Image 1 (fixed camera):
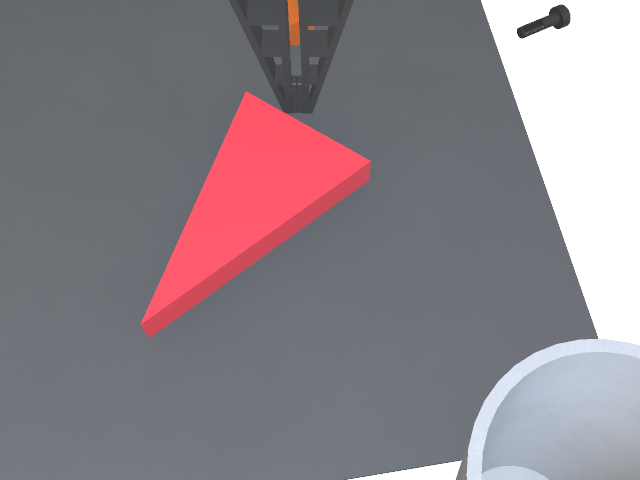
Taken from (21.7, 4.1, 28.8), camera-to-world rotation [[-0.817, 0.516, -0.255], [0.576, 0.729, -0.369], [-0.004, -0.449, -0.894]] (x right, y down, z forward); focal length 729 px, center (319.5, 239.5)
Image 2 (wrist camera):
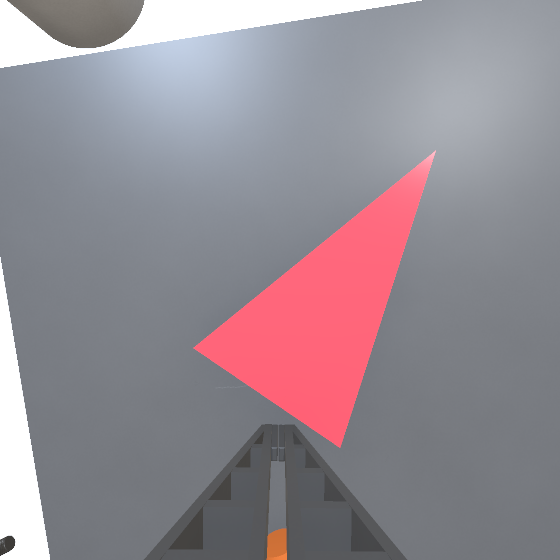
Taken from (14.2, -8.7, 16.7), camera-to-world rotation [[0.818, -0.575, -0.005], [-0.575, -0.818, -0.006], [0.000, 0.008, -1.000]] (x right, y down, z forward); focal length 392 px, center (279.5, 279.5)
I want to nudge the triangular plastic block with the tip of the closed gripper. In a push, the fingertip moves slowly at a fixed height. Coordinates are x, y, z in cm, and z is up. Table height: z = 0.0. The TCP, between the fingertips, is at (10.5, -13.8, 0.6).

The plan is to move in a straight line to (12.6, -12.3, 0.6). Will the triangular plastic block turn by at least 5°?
No.

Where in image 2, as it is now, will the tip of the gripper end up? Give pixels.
(297, 372)

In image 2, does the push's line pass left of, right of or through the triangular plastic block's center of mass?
Through it
